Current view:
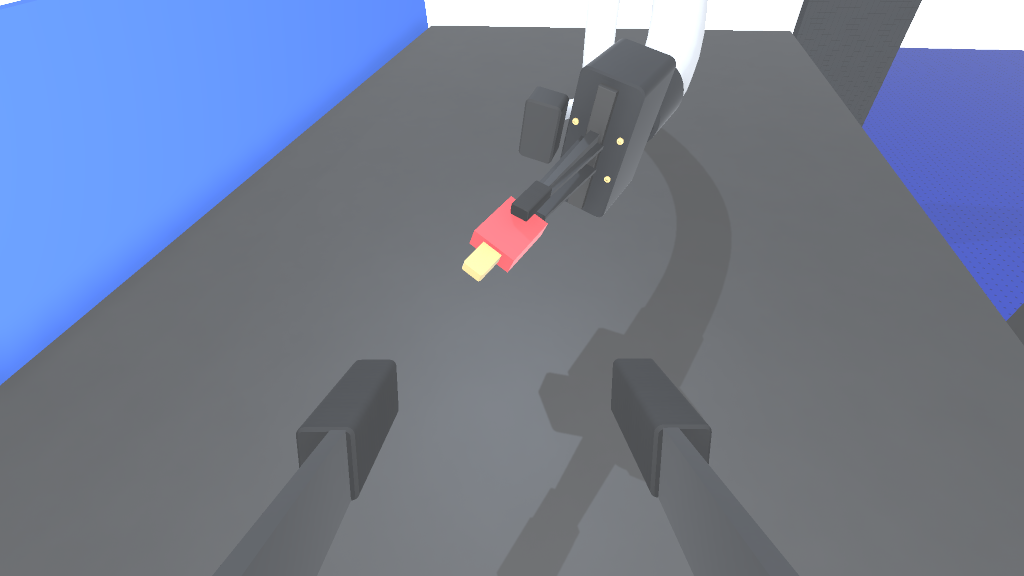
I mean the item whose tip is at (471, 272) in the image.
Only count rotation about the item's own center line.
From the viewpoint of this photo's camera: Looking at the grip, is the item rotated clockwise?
yes
